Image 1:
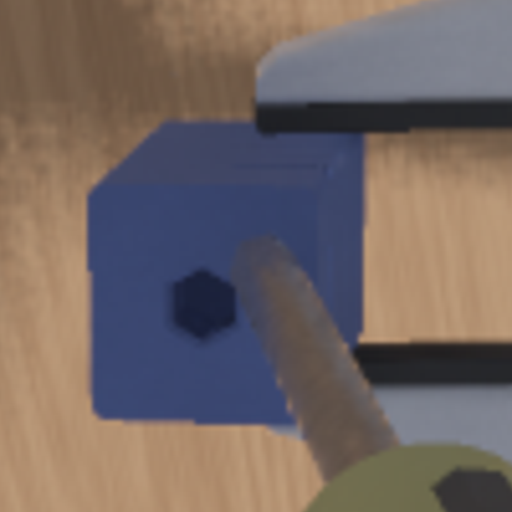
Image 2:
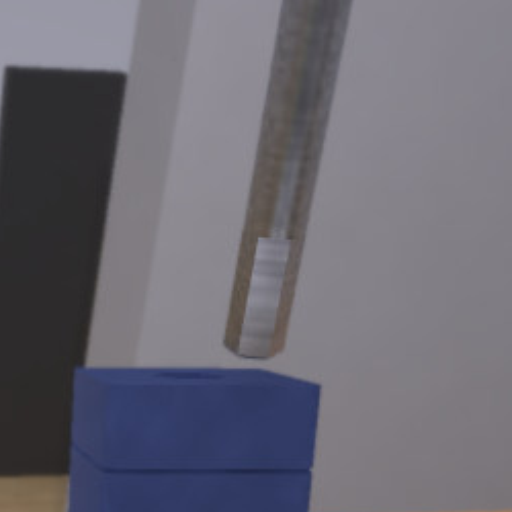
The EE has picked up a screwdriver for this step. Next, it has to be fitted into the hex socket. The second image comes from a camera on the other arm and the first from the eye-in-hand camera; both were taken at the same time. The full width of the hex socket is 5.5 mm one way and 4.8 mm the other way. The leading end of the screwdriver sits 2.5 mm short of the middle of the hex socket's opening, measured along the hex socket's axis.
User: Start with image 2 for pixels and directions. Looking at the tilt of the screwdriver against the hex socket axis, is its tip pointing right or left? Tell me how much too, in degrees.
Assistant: left, 5°
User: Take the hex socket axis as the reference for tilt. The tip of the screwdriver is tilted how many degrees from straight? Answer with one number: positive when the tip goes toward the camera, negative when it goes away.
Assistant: -16°
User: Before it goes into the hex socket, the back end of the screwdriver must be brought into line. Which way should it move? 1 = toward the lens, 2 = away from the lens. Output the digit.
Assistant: 2
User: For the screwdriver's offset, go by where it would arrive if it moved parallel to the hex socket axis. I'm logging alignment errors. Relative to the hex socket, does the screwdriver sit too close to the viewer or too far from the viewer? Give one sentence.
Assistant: It sits too close to the viewer.
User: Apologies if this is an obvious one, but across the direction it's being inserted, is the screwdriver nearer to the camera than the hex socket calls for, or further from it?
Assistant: nearer
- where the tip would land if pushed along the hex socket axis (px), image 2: (249, 381)
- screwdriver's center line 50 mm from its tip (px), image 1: (364, 468)
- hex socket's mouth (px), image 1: (201, 306)
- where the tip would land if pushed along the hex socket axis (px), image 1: (267, 256)
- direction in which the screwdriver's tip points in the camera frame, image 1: [0.00, -0.42, 0.91]
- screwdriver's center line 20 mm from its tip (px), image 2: (299, 96)
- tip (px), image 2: (252, 351)
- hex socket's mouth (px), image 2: (189, 375)
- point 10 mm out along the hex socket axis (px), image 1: (173, 341)
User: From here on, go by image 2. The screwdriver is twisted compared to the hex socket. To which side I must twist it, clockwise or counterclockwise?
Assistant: Counterclockwise
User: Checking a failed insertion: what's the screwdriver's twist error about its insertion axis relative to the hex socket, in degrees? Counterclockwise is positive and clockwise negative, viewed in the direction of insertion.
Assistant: -16°
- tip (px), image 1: (261, 264)
